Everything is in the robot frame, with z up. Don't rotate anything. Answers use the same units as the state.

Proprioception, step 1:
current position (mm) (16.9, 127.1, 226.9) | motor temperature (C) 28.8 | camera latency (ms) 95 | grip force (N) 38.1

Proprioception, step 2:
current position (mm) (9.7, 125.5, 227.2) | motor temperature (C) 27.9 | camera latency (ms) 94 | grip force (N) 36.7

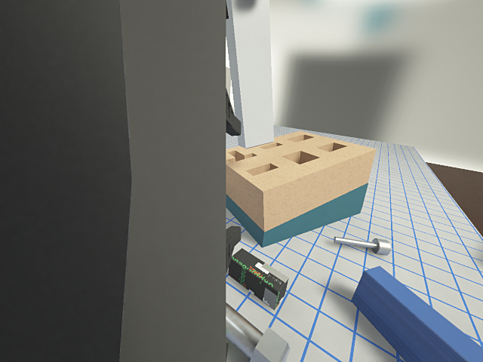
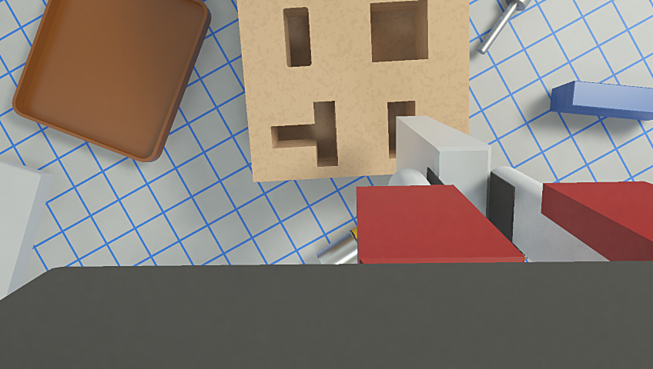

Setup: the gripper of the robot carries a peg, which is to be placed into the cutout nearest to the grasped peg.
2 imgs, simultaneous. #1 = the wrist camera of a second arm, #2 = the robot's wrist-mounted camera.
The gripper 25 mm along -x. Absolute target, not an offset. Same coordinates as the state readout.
(-15.3, 125.5, 227.2)
